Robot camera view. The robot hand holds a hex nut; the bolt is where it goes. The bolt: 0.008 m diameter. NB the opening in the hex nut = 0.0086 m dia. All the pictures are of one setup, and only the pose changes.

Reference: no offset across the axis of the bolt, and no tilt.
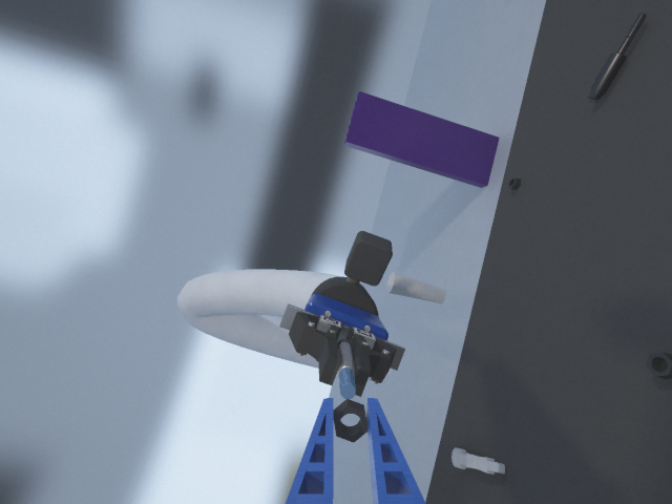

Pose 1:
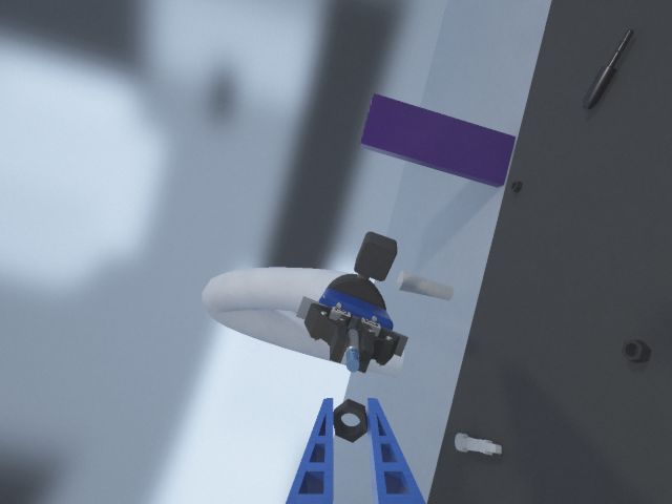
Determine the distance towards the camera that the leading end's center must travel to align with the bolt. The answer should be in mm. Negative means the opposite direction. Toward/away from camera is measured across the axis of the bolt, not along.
1.0
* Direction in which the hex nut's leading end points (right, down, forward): [0.12, -0.01, 0.99]

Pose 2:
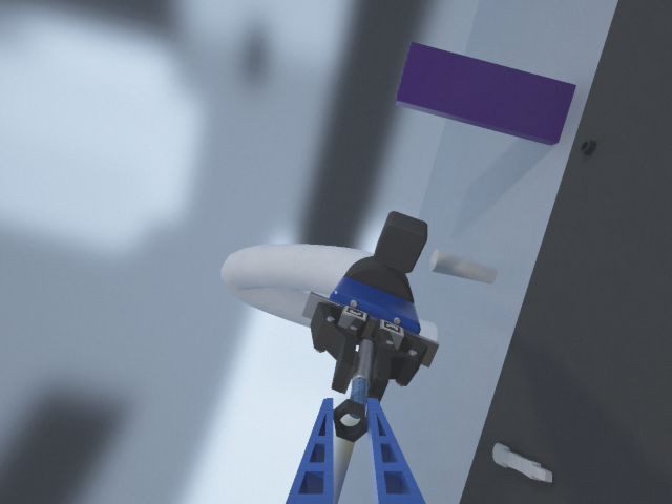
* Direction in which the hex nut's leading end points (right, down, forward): [0.00, -0.01, 1.00]

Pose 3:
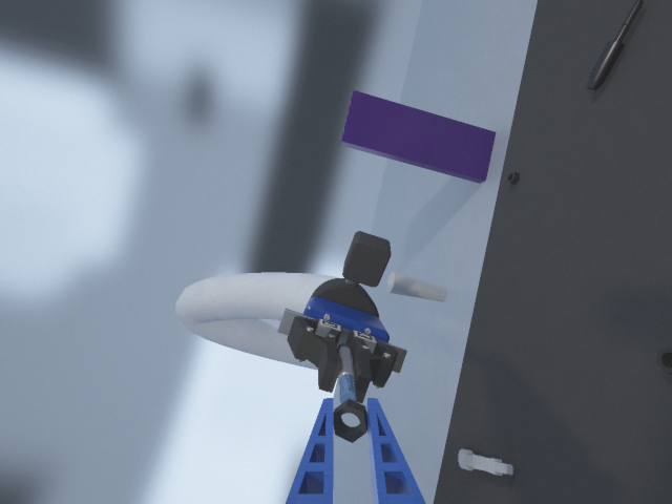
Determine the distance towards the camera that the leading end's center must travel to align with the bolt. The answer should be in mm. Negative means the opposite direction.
-1.0
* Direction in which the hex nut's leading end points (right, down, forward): [0.18, 0.02, 0.98]

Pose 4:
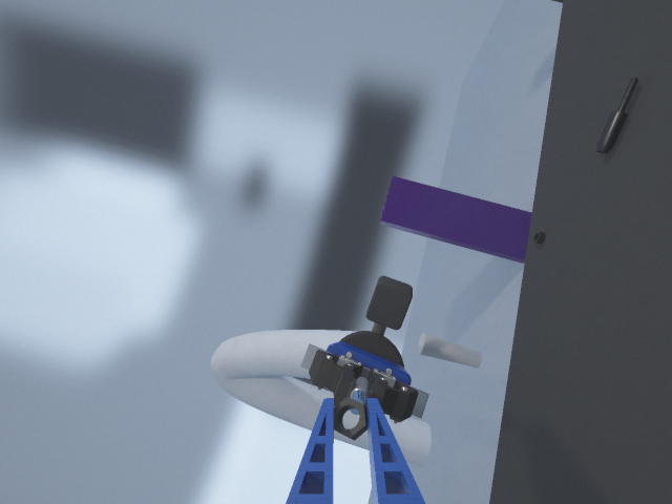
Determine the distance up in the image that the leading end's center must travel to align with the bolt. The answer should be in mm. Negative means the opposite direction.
-0.3
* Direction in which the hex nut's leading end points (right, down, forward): [0.28, 0.58, 0.76]
